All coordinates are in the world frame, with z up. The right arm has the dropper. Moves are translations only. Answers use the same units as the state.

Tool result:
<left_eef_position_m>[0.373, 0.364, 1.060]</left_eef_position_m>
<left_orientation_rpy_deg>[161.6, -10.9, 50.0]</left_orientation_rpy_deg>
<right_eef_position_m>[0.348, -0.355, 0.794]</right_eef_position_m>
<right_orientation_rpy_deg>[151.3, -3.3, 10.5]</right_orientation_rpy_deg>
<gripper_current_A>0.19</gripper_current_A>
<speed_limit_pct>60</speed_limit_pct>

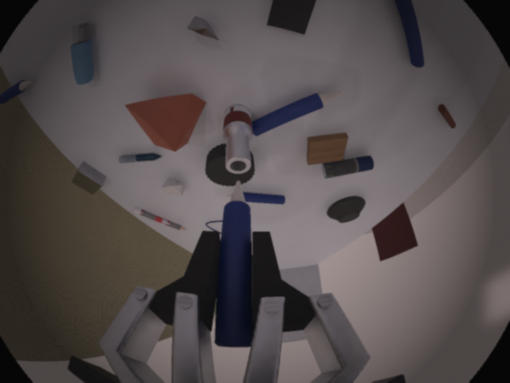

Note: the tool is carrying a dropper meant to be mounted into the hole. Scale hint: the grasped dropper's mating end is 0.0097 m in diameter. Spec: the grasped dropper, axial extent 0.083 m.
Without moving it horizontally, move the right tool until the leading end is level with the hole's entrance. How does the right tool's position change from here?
[0.000, 0.000, -0.012]
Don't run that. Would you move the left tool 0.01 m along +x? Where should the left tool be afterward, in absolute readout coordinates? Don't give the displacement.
[0.383, 0.364, 1.060]
